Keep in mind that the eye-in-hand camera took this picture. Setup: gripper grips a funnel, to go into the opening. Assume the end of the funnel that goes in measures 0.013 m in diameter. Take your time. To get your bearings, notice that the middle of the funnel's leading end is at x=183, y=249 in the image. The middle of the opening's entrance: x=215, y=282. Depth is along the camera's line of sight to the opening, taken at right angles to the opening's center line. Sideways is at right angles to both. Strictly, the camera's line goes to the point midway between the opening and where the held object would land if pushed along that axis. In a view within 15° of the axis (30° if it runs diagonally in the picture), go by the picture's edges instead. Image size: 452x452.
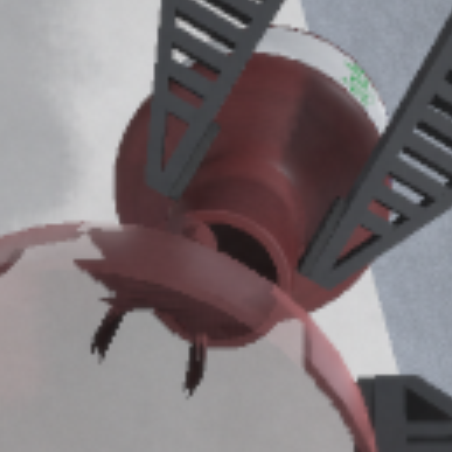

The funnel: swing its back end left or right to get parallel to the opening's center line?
Left
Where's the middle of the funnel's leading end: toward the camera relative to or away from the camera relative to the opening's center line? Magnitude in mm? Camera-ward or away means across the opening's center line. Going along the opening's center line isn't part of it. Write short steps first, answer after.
Tip at x=183, y=249, opening at x=215, y=282
Gap along the axis ≈ 6.8 mm
Pushed straight in, it lands at x=191, y=234
Its miss has a component of 33.9 px toward the camera
Scale that way ≈ 5.87 px/mm
Offset = 33.9 / 5.87 = 5.8 mm
=> 5.8 mm toward
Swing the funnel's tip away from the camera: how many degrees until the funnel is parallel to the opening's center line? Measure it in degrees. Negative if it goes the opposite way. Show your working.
If it were straight, the funnel would be seen about 24° from end-on
It's seen about 18° from end-on
Its back end leans 24 - 18 = 6° toward the camera, so its tip points away from the camera
=> -6
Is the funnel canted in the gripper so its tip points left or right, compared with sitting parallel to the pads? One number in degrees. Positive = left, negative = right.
+5
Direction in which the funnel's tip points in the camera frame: [-0.08, -0.19, 0.98]
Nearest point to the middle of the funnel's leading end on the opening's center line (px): x=208, y=299
